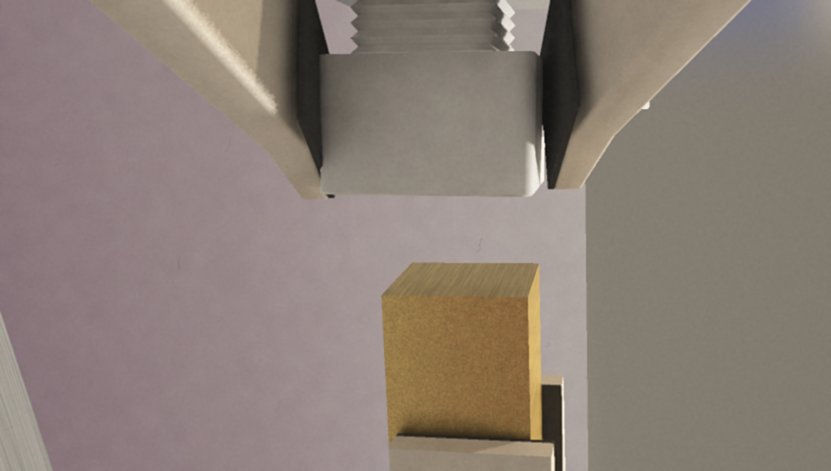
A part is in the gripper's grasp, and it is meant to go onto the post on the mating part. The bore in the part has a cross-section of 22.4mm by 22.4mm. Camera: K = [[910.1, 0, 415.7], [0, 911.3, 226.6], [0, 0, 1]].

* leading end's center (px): [440, 187]
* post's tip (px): [464, 278]
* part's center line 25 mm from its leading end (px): [440, 30]
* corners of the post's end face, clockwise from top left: [411, 262], [539, 263], [527, 297], [381, 295]
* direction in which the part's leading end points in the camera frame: [0.00, 0.99, 0.12]
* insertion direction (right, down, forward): [0.04, 0.98, 0.18]
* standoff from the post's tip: 12.1 mm
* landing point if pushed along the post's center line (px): [443, 260]
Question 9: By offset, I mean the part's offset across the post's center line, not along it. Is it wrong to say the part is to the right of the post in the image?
Yes
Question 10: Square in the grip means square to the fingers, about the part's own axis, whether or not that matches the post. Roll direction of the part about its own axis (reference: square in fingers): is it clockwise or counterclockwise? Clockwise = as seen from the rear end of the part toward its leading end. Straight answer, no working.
clockwise
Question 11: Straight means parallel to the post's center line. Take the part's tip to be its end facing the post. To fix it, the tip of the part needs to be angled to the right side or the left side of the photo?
It needs to be angled to the right side.
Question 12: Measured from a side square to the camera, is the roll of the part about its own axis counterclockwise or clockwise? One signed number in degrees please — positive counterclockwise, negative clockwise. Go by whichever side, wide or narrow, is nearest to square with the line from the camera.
-9
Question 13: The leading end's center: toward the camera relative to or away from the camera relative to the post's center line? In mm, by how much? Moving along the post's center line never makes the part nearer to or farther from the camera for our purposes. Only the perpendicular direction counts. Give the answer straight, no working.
away, 12.9 mm
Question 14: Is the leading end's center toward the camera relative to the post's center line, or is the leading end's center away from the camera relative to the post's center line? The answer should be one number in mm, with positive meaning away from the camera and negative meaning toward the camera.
12.9
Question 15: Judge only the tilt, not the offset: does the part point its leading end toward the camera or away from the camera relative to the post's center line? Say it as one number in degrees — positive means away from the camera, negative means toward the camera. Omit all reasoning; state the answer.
-4
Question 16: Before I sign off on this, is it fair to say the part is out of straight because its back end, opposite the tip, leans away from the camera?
Yes
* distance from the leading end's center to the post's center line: 13.3 mm
